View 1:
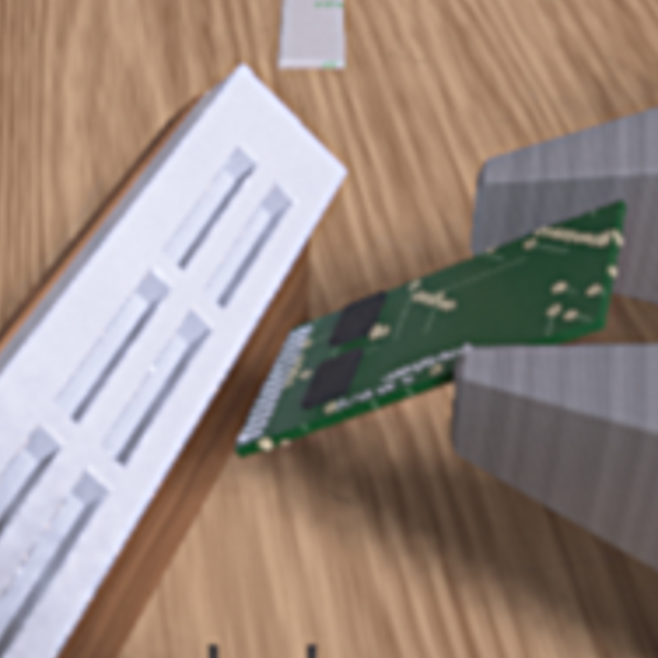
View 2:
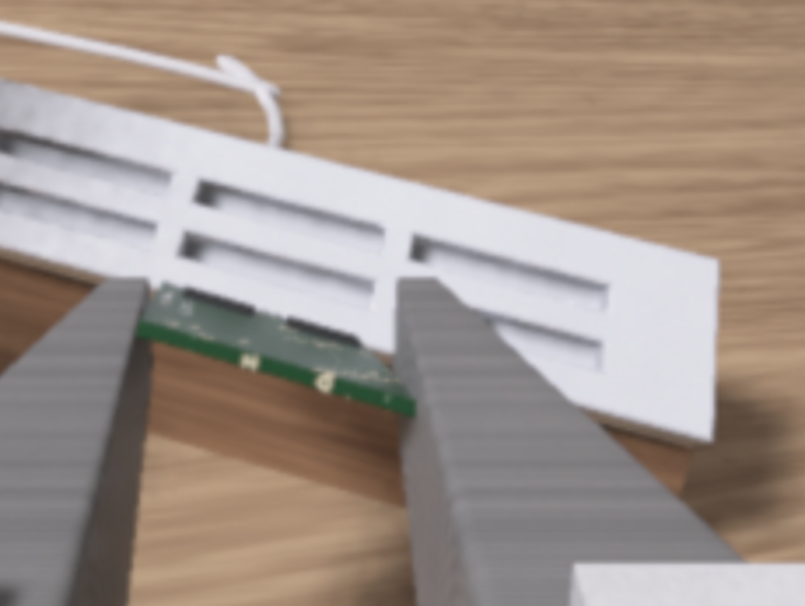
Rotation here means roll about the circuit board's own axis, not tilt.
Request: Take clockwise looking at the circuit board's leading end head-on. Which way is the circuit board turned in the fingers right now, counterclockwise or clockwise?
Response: counterclockwise
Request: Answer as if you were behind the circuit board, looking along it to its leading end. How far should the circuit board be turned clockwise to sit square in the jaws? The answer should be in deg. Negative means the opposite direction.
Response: -15
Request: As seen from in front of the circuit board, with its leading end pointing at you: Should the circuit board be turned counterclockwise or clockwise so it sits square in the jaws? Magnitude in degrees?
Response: clockwise, 15 degrees
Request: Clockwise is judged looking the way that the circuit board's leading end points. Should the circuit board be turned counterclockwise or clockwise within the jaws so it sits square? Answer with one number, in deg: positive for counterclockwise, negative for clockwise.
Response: 15
